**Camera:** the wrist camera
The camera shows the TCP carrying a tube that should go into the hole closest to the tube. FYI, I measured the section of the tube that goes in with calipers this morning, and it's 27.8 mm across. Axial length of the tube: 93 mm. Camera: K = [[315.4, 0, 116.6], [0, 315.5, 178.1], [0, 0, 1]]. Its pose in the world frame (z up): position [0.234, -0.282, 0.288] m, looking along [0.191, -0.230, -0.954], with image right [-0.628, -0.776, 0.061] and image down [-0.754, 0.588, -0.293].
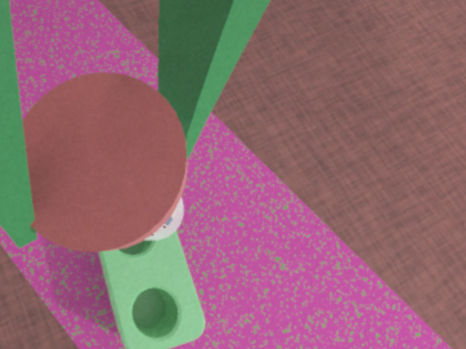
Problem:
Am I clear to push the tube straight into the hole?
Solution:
No. Swing the tube's top 17 degrees right and 5 degrees up in the image, pivoting on its lower end. Then push it straight in.
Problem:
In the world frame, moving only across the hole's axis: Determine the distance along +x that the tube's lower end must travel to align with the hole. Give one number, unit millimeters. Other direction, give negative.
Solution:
0.7
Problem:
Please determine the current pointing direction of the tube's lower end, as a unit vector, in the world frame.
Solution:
[-0.11, -0.28, -0.95]
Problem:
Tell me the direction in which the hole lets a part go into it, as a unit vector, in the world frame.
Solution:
[0.00, 0.00, -1.00]
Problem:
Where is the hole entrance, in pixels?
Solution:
(132, 232)
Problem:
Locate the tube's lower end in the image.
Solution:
(152, 209)
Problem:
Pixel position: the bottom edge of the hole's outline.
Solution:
(132, 254)
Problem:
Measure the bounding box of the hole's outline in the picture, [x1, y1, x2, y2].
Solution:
[110, 210, 154, 254]
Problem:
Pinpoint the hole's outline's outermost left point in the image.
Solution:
(110, 232)
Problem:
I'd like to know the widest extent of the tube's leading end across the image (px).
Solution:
54
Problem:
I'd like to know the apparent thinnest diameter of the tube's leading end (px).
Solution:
54
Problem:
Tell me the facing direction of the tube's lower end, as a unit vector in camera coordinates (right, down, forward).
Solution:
[0.23, 0.20, 0.95]
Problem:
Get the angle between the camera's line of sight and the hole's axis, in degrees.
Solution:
10
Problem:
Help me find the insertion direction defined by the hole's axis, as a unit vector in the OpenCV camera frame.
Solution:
[-0.06, 0.29, 0.95]
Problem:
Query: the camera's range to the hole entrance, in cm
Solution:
22.9 cm
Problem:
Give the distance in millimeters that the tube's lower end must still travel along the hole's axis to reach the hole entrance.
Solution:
Hard to tell when looking along the axis: probably 78 to 102 mm. A look from the side would settle it.
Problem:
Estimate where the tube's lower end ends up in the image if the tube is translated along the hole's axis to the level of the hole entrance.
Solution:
(133, 233)
